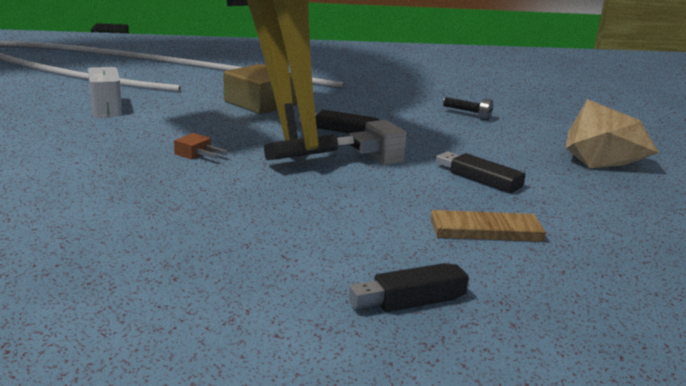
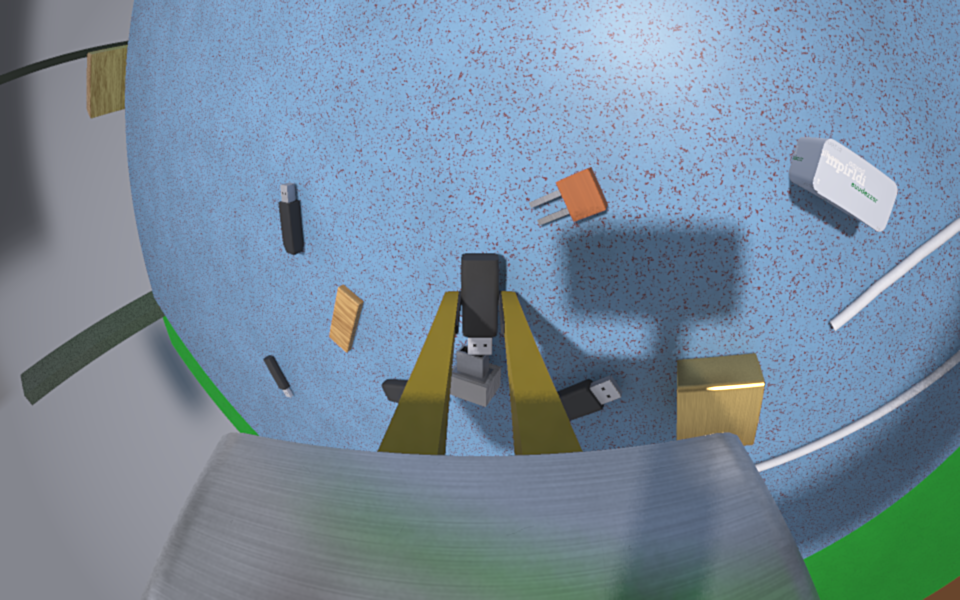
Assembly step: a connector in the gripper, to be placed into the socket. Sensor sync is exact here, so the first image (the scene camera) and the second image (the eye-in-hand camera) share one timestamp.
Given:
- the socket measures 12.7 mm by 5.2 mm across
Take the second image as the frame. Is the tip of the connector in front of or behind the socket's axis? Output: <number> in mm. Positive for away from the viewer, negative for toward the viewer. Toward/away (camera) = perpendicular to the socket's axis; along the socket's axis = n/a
-2.3
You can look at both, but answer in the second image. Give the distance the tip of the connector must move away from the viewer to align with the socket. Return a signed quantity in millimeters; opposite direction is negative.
2.3
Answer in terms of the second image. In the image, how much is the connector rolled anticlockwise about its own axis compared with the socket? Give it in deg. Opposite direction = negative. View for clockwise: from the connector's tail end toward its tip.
26
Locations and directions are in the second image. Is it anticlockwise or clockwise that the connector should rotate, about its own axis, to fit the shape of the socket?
Clockwise
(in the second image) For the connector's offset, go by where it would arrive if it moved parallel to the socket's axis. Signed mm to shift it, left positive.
3.8 mm
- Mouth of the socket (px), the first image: (354, 143)
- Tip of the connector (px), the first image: (349, 140)
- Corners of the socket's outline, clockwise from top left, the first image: (349, 136), (360, 142), (359, 151), (349, 144)
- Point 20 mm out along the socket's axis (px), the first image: (325, 147)
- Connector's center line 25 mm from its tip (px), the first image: (312, 145)
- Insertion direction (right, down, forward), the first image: [0.87, -0.15, 0.47]
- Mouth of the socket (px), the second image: (472, 351)
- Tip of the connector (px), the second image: (480, 352)
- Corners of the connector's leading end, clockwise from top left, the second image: (468, 349), (491, 349), (491, 354), (468, 354)
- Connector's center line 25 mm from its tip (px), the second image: (480, 309)
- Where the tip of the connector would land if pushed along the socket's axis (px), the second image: (480, 354)
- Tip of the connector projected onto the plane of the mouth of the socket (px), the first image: (350, 140)
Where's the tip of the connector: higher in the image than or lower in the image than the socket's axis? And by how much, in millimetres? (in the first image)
2.1 mm higher
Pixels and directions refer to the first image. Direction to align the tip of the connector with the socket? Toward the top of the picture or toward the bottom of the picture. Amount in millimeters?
2.1 mm down
